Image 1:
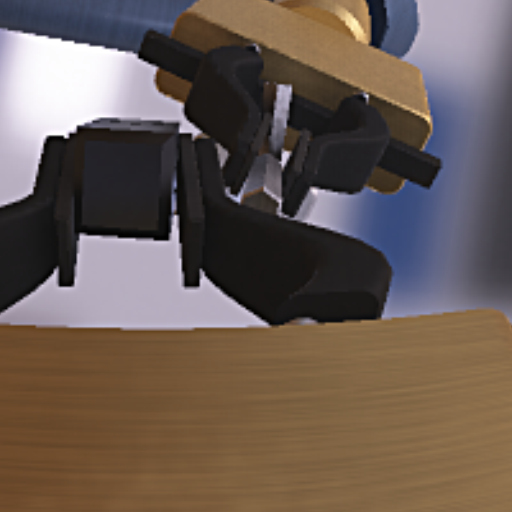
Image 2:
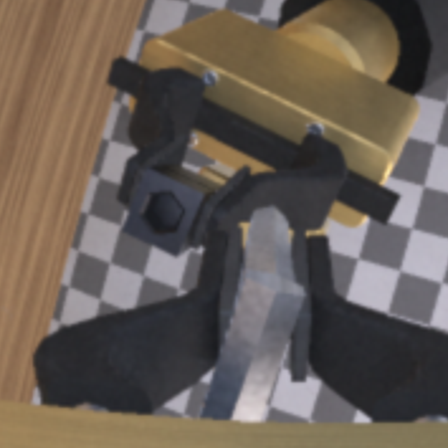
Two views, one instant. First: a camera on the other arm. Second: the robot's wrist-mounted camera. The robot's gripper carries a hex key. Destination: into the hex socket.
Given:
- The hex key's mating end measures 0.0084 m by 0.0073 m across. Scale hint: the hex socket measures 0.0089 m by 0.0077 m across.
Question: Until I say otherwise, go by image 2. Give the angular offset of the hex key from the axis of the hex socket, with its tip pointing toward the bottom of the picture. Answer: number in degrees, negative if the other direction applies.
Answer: -3

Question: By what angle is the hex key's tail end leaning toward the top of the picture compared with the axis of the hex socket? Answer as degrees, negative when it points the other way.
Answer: -3

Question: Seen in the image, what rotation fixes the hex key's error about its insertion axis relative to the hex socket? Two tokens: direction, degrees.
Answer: clockwise 5

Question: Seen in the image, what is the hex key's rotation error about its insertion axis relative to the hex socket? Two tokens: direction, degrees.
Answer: anticlockwise 5

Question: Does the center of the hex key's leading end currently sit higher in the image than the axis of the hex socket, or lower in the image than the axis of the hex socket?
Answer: Lower

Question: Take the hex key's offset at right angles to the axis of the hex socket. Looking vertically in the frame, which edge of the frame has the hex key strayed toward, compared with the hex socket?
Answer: The bottom edge

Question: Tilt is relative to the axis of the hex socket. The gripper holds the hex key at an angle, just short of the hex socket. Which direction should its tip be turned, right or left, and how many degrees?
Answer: Right, 6 degrees

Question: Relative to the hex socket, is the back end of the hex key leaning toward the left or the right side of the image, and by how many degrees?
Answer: Toward the right side, 6 degrees
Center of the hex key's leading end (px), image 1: [260, 210]
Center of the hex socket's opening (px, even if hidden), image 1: [138, 162]
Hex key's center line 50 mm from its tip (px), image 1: [265, 173]
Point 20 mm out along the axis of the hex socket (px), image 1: [146, 151]
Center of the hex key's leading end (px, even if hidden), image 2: [267, 224]
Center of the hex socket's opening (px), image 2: [161, 212]
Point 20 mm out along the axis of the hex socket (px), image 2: [135, 223]
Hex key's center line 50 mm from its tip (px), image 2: [265, 286]
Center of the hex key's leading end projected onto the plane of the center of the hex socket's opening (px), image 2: [268, 223]
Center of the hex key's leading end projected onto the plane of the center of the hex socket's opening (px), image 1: [260, 210]
